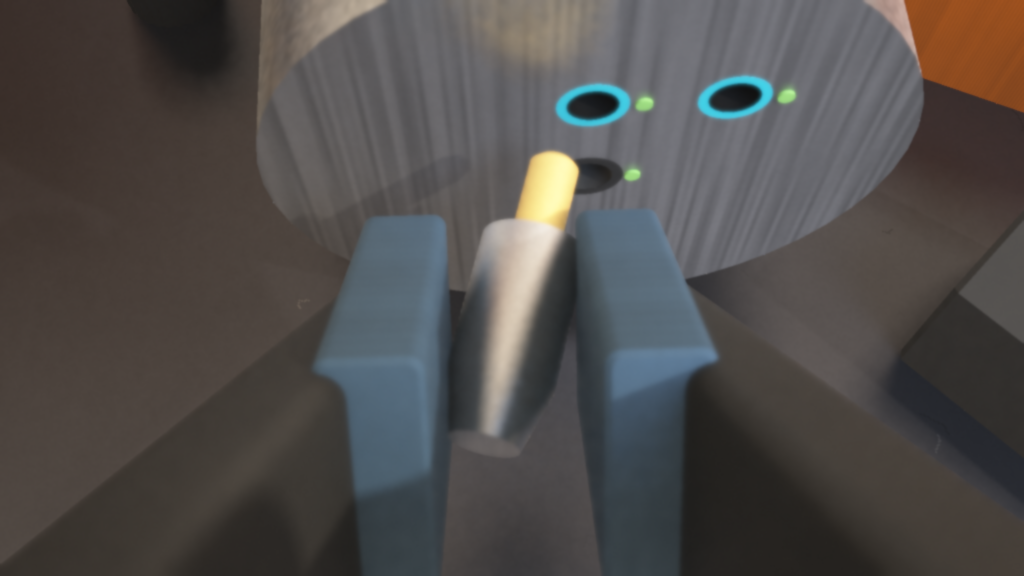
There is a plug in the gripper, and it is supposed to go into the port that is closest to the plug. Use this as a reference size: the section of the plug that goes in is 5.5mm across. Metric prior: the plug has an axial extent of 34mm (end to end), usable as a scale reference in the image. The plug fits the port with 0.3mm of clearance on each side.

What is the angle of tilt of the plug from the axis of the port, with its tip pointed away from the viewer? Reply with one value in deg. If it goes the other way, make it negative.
2

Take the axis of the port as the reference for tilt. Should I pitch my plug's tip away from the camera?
No.

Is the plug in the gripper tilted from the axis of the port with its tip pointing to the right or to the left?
Right

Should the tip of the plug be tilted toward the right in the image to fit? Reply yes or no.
no
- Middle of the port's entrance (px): (592, 105)
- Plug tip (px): (555, 160)
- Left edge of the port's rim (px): (566, 108)
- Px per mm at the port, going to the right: 8.7
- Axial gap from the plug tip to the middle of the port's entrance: 7.0 mm
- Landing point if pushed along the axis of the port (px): (551, 107)
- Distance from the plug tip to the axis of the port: 4.8 mm
